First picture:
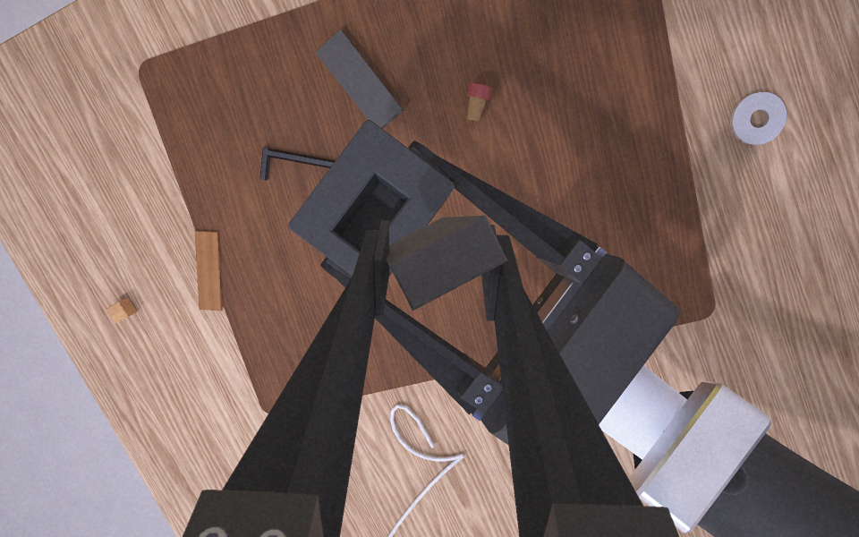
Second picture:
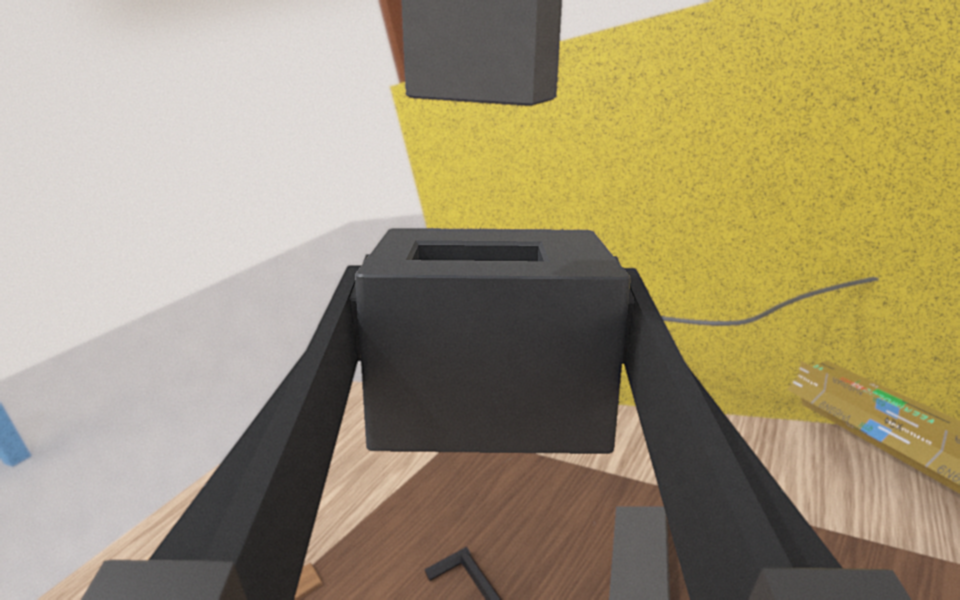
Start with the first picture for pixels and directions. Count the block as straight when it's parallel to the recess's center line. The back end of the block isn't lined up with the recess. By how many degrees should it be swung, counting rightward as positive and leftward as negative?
-5°
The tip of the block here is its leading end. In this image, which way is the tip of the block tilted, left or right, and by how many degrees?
Left, 5 degrees
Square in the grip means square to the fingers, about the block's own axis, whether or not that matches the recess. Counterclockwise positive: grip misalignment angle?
+29°
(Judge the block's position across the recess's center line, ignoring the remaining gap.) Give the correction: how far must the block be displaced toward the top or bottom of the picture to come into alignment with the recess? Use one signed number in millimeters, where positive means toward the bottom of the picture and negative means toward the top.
-16.3 mm
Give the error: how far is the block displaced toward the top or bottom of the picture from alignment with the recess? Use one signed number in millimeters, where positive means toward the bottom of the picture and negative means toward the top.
+16.3 mm
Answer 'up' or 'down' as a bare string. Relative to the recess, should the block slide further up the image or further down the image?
up
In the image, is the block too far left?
No
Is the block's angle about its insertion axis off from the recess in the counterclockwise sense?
No.
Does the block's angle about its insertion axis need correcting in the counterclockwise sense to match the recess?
Yes.
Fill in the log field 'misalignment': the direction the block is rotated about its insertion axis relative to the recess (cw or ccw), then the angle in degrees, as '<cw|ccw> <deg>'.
cw 26
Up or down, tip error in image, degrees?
Up 3°
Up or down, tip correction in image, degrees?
Down 3°
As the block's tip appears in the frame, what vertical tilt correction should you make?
Tip tilted down
